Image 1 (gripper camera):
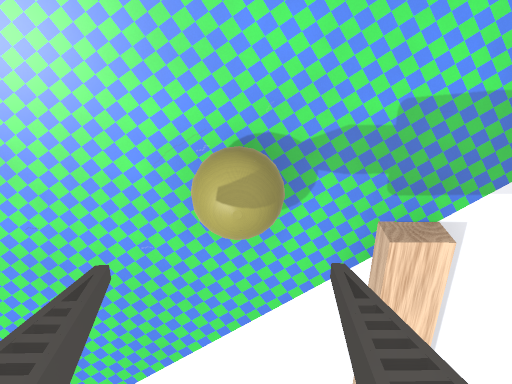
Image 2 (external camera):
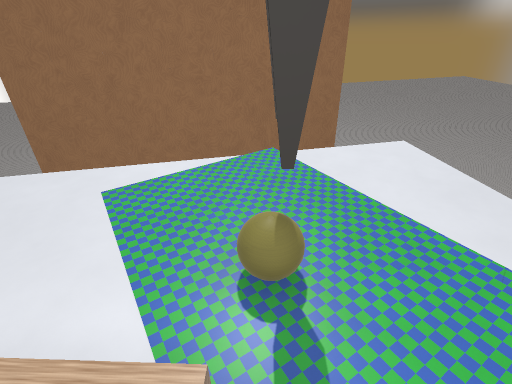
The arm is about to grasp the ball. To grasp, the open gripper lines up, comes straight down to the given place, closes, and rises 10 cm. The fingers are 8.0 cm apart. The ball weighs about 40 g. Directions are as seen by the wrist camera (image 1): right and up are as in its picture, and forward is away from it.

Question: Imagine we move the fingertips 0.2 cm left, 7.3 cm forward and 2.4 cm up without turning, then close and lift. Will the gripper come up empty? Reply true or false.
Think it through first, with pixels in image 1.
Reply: Open fingertips: (151, 200) and (302, 199)
Their height above the table: 3.1 cm
Way in: clear.
The fingers overlap it by 1.9 cm from their tips.
Width at the pads: 4.8 cm
Once gripped, the pads press on it about 10° from head-on.
Weight: about 40 g
Center of mass: (238, 193), 0.1 cm horizontally from the middle of where it's gripped
The pads can hold that.
Answer: false

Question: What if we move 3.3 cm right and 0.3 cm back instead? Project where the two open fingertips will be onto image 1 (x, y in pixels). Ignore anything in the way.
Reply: (199, 273) and (423, 271)

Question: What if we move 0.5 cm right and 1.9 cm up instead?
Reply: (122, 219) and (343, 217)
